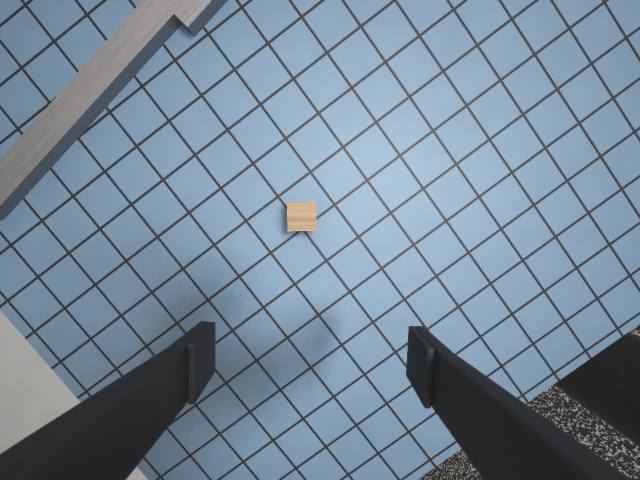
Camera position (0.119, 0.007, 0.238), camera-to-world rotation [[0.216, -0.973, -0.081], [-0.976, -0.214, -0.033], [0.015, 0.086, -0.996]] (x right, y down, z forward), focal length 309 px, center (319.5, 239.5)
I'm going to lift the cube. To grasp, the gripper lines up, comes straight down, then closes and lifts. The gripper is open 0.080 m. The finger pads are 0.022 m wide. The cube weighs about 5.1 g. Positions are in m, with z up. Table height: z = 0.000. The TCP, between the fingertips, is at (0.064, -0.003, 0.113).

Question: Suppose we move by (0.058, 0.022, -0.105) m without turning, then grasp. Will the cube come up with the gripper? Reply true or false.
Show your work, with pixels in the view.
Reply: Open fingertips: (245, 205) and (354, 208)
Their height above the table: 0.008 m
Way in: clear.
The fingers overlap it by 0.012 m from their tips.
Width at the pads: 0.020 m
Once gripped, the pads press on it head-on.
Weight: about 5.1 g
Center of mass: (302, 216), 0.005 m horizontally from the middle of where it's gripped
The pads can hold that.
Answer: true

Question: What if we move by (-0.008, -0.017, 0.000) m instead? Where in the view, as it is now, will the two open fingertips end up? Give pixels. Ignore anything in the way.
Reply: (252, 373) and (441, 377)

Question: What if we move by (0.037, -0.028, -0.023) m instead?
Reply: (302, 264) and (466, 268)

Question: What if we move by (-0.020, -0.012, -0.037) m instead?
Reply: (252, 356) and (399, 359)

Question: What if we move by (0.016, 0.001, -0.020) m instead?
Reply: (232, 297) and (399, 301)
